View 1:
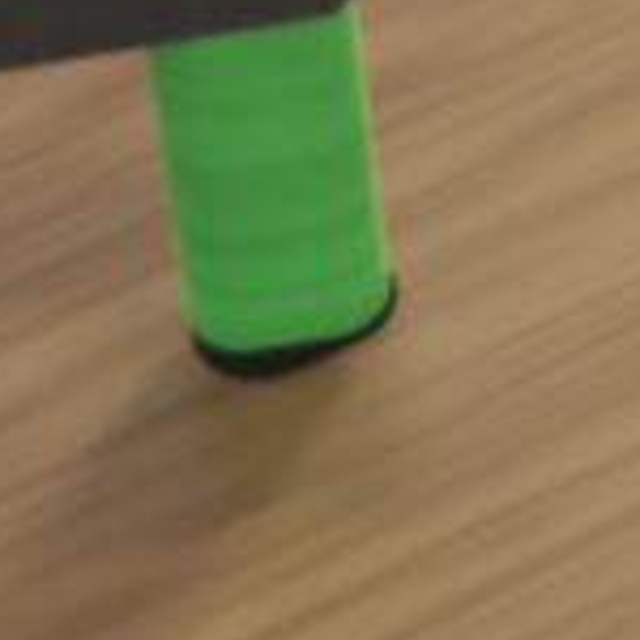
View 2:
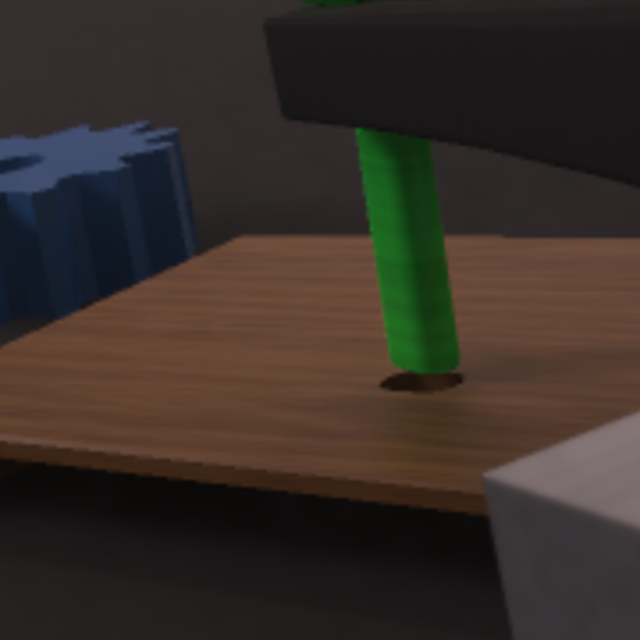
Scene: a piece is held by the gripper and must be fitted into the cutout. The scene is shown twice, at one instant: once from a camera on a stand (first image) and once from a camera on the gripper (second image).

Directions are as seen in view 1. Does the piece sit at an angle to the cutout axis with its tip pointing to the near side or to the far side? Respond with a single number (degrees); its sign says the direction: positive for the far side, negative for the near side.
0.9

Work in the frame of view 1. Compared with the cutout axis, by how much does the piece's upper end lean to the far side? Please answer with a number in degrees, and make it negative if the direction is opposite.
-0.9

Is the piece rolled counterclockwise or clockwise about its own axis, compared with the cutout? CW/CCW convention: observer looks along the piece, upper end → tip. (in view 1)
clockwise

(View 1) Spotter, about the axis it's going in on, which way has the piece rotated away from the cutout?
Clockwise

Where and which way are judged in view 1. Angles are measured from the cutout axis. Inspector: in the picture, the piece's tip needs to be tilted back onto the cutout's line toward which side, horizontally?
Left

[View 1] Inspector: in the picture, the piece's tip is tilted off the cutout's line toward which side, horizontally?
Right
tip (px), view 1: (288, 298)
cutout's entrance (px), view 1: (294, 312)
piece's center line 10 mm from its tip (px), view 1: (261, 108)
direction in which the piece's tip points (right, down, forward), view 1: [0.00, 0.70, 0.72]
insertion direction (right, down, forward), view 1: [-0.03, 0.71, 0.70]
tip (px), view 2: (425, 363)
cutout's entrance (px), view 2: (421, 381)
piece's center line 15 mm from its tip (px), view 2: (400, 191)
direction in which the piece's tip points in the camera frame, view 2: [0.16, 0.98, 0.14]
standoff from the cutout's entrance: 1.4 mm
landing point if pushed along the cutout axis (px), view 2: (428, 379)
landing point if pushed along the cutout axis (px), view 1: (290, 325)
